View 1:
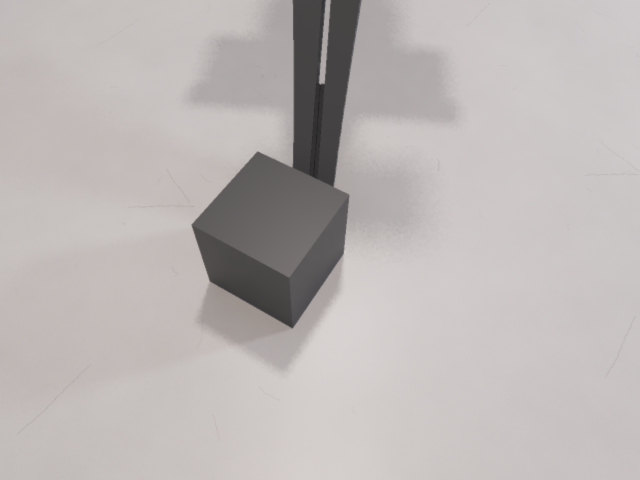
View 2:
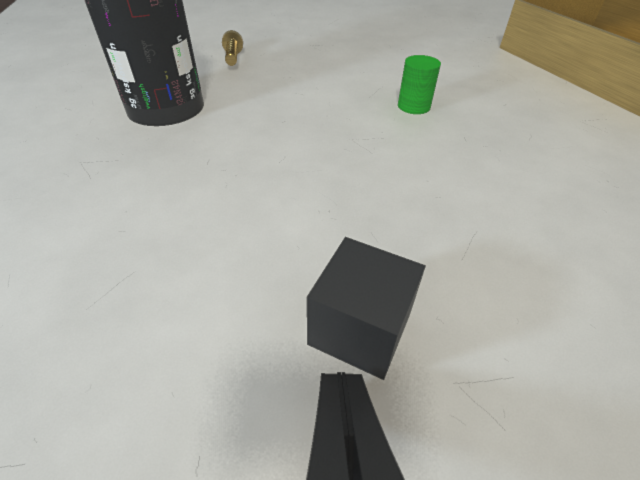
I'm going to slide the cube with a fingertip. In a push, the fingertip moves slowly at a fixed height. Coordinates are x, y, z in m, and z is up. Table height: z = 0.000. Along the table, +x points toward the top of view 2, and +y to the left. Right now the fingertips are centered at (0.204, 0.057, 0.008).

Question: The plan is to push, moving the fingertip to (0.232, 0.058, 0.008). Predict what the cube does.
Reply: It slides, and turns clockwise by about 10° (seen from above).
